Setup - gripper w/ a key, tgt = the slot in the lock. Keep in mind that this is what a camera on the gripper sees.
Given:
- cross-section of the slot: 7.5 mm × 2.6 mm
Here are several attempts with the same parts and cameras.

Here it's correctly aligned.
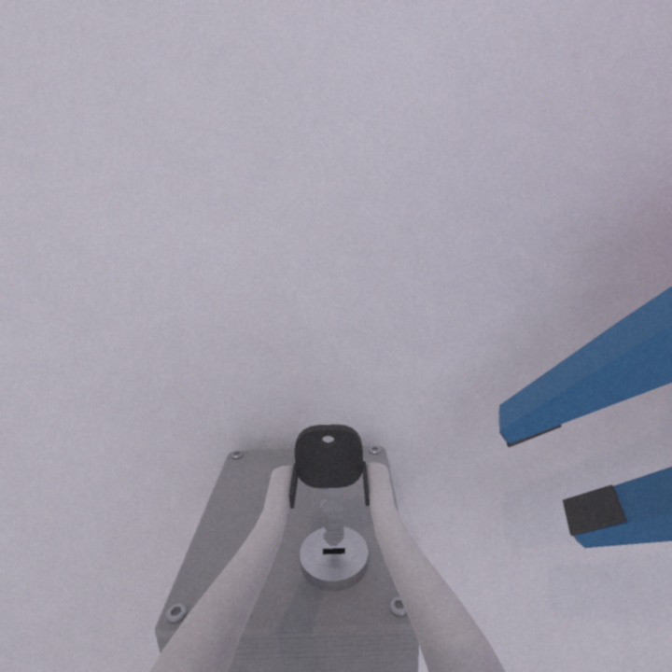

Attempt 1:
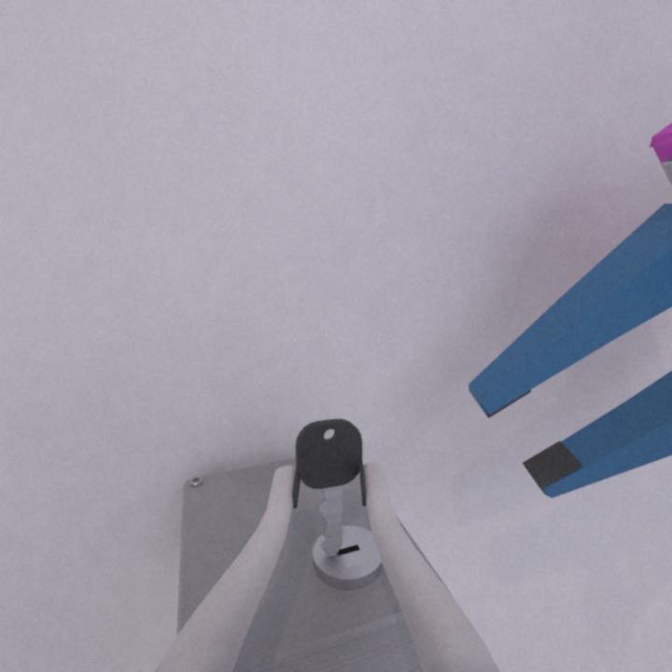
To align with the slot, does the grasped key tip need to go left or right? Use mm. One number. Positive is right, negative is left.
5
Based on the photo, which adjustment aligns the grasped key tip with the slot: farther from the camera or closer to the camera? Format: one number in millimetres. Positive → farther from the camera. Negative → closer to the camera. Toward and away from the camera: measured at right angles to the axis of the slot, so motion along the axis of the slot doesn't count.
2
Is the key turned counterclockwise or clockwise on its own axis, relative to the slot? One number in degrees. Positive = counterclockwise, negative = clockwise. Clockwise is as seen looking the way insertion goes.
-1
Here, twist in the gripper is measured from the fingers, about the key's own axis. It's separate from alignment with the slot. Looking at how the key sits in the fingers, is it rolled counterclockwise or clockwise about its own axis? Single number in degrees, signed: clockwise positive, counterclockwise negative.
-18
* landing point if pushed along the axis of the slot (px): [330, 555]
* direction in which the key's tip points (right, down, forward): [0.01, 0.99, 0.12]

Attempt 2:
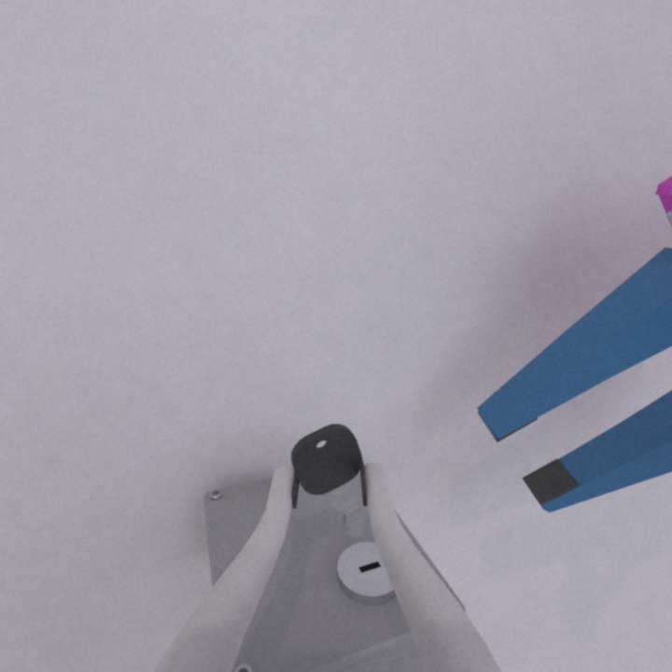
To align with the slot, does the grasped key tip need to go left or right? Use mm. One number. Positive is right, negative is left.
5
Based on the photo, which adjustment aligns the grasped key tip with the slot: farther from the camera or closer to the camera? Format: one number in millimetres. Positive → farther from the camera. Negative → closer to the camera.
1
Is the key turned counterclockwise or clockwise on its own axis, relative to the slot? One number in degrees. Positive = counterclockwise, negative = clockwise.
-1
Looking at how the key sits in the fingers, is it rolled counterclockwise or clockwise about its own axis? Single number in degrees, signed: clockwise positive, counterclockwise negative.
-21
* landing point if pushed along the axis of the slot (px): [356, 568]
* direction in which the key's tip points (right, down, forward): [0.29, 0.87, 0.41]

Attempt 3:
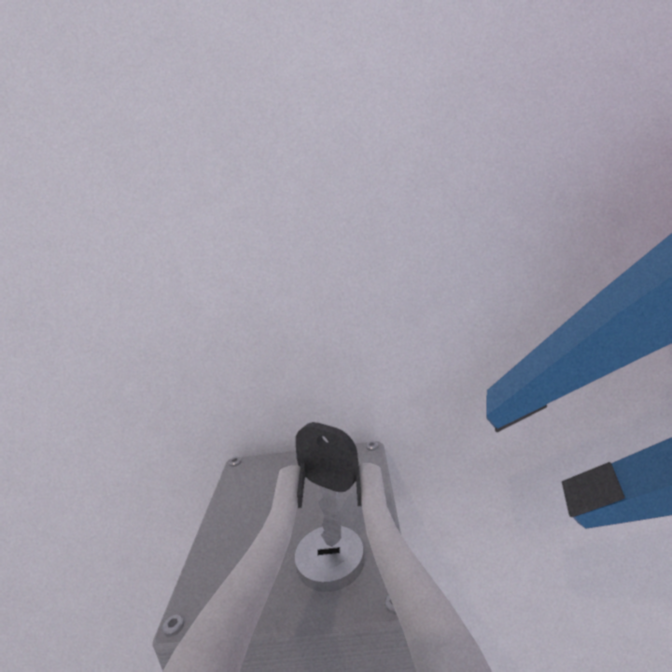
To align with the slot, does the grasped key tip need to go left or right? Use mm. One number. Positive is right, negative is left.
-1
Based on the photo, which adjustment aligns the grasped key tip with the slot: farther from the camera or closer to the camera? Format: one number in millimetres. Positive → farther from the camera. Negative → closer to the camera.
-1
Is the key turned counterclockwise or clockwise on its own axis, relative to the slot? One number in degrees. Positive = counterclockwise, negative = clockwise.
-31
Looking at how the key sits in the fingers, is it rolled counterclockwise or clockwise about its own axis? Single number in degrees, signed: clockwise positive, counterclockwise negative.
31
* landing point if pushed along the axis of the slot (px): [331, 548]
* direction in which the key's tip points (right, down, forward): [0.04, 0.95, 0.32]

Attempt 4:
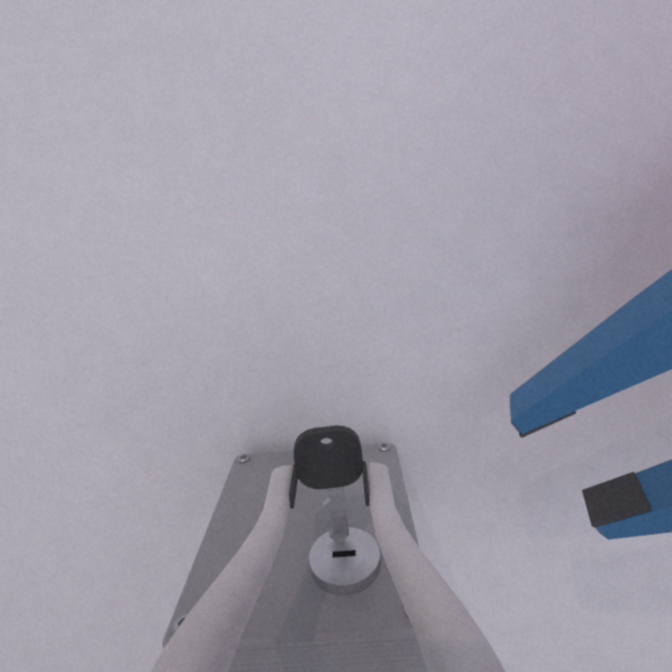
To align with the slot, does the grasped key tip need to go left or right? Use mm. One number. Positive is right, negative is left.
1
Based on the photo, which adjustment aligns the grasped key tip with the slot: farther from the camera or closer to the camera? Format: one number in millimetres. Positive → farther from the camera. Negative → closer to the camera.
-6
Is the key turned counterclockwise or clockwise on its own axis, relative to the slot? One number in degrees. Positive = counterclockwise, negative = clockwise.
3
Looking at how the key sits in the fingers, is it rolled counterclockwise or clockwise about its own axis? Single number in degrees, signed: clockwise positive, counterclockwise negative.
-3
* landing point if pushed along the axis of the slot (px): [339, 540]
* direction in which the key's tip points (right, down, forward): [0.10, 0.93, 0.36]

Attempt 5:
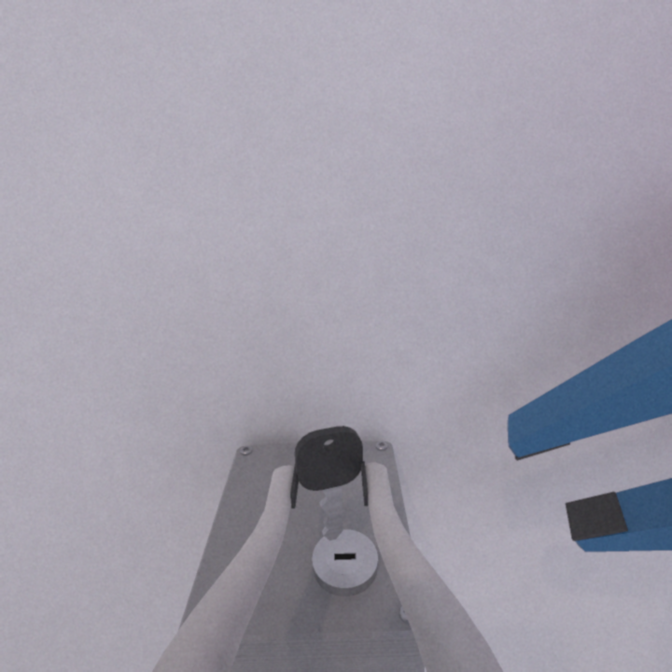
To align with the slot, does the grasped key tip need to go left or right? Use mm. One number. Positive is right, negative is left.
4
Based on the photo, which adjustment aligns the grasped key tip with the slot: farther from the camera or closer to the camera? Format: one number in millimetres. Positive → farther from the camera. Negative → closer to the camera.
0
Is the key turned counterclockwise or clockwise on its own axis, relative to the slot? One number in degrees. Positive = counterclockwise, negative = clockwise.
15
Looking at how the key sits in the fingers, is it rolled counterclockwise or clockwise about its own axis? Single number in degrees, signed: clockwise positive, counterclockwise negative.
-15
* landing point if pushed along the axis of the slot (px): [333, 557]
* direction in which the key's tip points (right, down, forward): [0.02, 0.91, 0.41]
